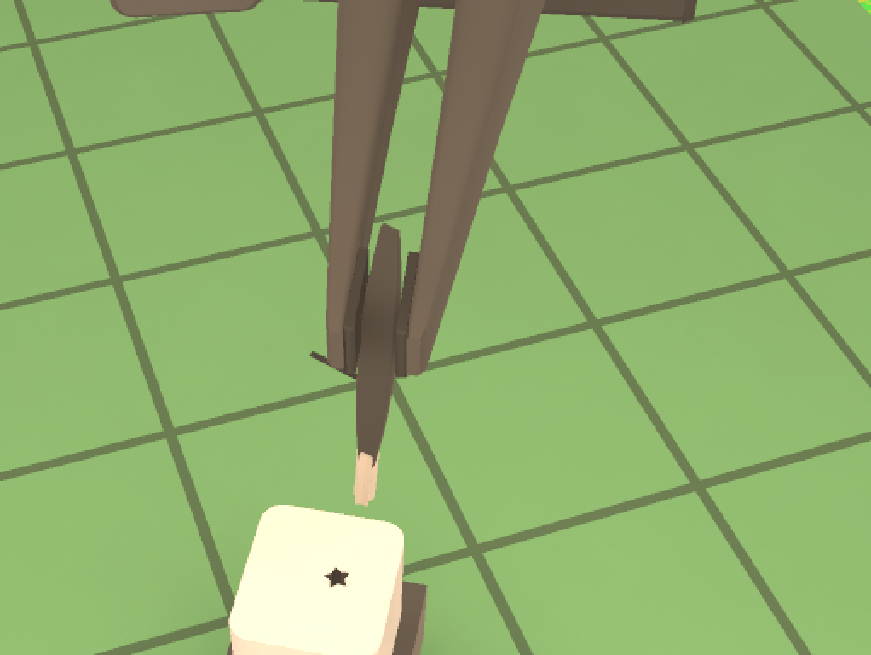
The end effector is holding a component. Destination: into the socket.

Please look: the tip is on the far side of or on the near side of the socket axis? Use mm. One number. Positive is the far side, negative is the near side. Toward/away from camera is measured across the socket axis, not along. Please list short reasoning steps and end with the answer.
Tip at (362, 499), socket at (337, 577)
Gap along the axis ≈ 11.9 mm
Pushed straight in, it lands at (362, 540)
Its miss has a component of 37.0 px to the far side
Scale that way ≈ 4.68 px/mm
Offset = 37.0 / 4.68 = 7.9 mm
Final answer: 7.9

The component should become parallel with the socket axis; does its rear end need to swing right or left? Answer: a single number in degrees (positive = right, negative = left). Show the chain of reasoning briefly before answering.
Tip at (362, 499)
50 mm back along its center line: (384, 286)
If it were straight, that would be at (364, 286)
The difference has a component of 19.5 px right
At about 6.9 px/mm, that's 19.5 / 6.9 = 2.8 mm
Its rear end leans asin(2.8 / 50) = 3° that way, so its tip points left
Final answer: -3

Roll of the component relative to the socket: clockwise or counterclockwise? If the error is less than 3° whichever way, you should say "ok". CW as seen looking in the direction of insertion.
Clockwise

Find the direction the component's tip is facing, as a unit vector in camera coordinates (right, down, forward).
[-0.06, 0.65, 0.75]

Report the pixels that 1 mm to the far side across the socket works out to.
4.8
